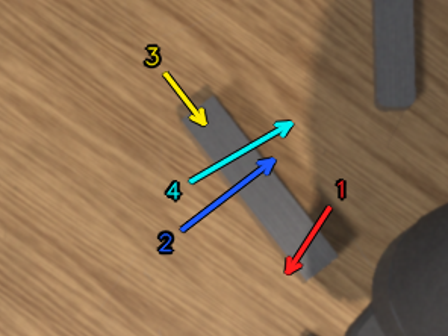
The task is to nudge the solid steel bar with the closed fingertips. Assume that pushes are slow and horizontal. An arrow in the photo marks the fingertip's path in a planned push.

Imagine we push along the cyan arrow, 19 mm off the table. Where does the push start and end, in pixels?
From (191, 181) to (290, 123)

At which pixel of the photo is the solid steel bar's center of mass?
(258, 191)

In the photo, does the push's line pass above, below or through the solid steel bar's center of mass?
Above it

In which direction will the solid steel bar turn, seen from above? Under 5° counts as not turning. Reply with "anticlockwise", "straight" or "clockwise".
clockwise
